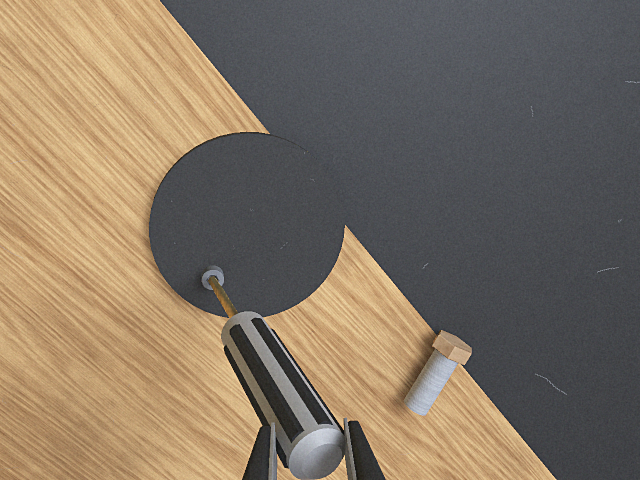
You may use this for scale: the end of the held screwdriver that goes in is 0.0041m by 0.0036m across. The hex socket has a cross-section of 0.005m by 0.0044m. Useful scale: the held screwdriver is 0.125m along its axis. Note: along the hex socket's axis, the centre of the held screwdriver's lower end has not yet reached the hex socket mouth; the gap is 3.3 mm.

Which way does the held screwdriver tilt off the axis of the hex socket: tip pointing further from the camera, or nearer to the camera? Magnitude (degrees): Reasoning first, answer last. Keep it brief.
Tip at x=212, y=279
50 mm back along its center line: x=244, y=333
If it were straight, that would be at x=217, y=330
The difference has a component of 8.3 px further from the camera
At about 2.28 px/mm, that's 8.3 / 2.28 = 3.6 mm
Its rear end leans asin(3.6 / 50) = 4° that way, so its tip points nearer to the camera
Answer: Nearer, 4°
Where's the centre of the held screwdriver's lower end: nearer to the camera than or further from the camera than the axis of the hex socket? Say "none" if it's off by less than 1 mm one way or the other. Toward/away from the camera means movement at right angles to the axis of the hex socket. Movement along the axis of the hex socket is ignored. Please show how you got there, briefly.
Tip at x=212, y=279, hex socket at x=212, y=280
Gap along the axis ≈ 3.3 mm
Pushed straight in, it lands at x=211, y=276
Its miss has a component of 3.6 px nearer to the camera
Scale that way ≈ 1.97 px/mm
Offset = 3.6 / 1.97 = 1.8 mm
Answer: Nearer
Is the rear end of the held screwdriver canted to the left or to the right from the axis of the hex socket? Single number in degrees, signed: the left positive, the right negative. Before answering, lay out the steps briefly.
Tip at x=212, y=279
50 mm back along its center line: x=244, y=333
If it were straight, that would be at x=217, y=330
The difference has a component of 27.6 px to the right
At about 2.6 px/mm, that's 27.6 / 2.6 = 10.6 mm
Its rear end leans asin(10.6 / 50) = 12° that way, so its tip points to the left
Answer: -12
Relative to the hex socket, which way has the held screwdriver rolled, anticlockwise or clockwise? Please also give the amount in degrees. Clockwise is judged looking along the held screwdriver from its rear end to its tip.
Can't tell exactly from this view: somewhere between 5° anticlockwise and 34° anticlockwise. A closer look or another angle would help.
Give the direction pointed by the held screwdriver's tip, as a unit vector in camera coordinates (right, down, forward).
[-0.41, -0.37, 0.84]
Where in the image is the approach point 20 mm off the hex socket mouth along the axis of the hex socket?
x=214, y=298
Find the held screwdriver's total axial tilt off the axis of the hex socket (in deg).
13°
